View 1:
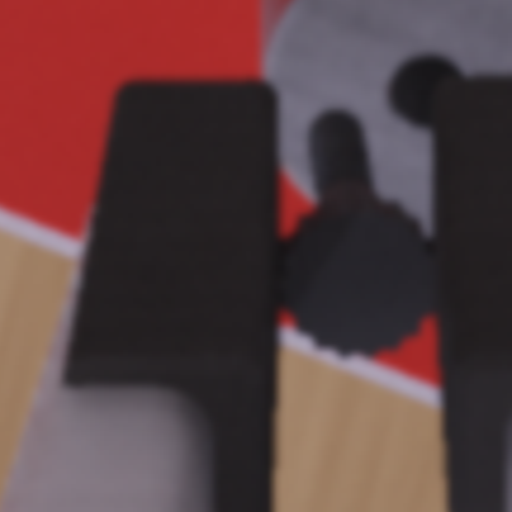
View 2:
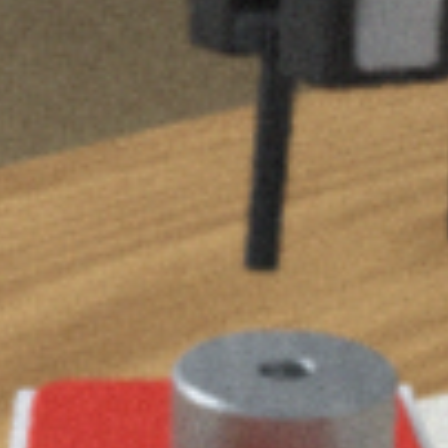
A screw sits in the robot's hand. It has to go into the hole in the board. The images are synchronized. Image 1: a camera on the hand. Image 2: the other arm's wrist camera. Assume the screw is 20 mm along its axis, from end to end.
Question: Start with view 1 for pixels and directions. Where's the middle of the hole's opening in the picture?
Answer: [429, 94]

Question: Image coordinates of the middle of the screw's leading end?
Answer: [335, 134]

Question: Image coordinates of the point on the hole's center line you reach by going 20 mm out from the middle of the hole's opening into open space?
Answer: [453, 253]

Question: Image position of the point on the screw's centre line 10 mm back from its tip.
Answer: [347, 205]

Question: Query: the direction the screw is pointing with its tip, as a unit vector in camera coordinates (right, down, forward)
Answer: [-0.05, -0.22, 0.97]

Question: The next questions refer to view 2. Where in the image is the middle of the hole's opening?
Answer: [285, 368]

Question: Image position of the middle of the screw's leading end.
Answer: [260, 267]

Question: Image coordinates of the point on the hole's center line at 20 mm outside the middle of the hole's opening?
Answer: [294, 117]

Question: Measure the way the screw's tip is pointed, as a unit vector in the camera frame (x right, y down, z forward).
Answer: [-0.09, 0.88, 0.47]

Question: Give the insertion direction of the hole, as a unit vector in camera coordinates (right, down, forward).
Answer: [-0.04, 0.88, 0.48]

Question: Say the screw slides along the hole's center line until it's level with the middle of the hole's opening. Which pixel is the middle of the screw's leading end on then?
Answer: [258, 345]

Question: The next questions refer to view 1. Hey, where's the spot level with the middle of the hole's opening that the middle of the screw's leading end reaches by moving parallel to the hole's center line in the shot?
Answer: [332, 86]

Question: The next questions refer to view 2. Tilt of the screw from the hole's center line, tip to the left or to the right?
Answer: Left

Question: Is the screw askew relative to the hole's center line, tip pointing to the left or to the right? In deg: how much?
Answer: 3 degrees left

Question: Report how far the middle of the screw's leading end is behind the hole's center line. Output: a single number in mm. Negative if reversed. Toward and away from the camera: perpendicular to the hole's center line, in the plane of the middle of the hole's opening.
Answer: 5

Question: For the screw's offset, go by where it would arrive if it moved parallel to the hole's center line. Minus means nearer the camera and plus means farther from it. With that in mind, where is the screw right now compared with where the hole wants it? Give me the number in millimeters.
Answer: +5 mm

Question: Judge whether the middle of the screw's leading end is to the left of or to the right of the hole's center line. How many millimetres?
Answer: 2 mm left
